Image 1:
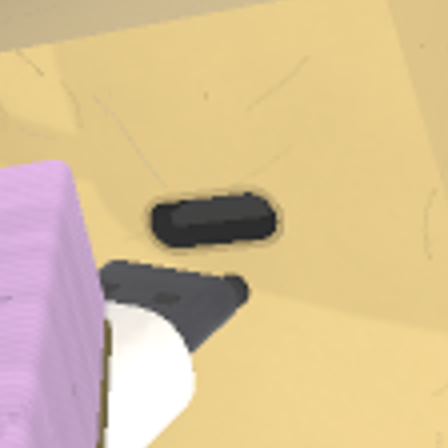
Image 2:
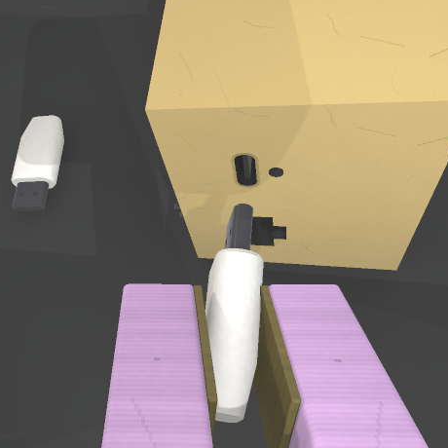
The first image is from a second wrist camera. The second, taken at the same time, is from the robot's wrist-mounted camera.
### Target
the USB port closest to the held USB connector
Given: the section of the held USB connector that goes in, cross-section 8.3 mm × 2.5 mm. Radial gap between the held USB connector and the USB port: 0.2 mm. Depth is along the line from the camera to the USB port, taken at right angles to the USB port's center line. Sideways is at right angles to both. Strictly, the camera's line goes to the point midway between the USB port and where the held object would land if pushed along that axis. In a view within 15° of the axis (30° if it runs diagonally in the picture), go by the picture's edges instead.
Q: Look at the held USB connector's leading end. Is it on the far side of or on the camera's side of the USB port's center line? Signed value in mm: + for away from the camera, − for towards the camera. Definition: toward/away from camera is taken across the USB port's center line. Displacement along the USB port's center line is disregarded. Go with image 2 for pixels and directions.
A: -2.8

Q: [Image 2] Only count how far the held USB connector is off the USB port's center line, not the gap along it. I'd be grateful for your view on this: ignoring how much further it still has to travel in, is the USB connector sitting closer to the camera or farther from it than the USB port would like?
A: closer

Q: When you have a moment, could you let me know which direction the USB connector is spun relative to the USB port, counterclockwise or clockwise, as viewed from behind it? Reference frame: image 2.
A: Clockwise

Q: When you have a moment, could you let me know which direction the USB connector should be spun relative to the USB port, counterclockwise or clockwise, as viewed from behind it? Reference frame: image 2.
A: Counterclockwise
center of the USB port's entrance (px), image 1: [212, 220]
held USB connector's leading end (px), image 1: [171, 286]
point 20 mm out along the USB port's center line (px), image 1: [8, 389]
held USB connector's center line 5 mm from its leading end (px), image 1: [120, 330]
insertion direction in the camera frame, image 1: [0.51, -0.34, 0.79]
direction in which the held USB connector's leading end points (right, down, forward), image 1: [0.51, -0.34, 0.79]
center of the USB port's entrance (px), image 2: [245, 170]
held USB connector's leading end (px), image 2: [239, 216]
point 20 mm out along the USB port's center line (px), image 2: [234, 301]
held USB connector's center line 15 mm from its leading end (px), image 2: [230, 324]
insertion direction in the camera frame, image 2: [0.18, -0.89, 0.42]
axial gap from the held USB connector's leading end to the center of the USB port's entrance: 9.0 mm
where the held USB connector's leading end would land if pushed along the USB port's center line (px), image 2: [244, 160]
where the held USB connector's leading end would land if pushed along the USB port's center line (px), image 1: [253, 216]
